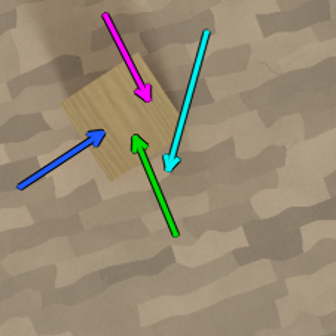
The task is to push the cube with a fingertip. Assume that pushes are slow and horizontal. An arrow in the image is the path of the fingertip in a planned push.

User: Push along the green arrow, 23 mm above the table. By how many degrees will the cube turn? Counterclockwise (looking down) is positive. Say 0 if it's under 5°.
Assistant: 0
